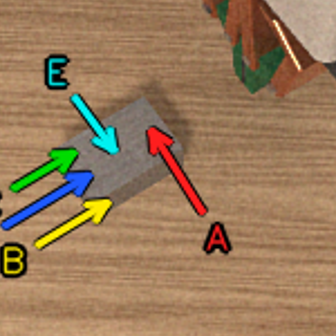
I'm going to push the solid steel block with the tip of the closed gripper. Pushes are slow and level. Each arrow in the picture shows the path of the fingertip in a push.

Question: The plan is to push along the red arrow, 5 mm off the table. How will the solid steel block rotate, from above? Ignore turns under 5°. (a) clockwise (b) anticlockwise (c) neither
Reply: b
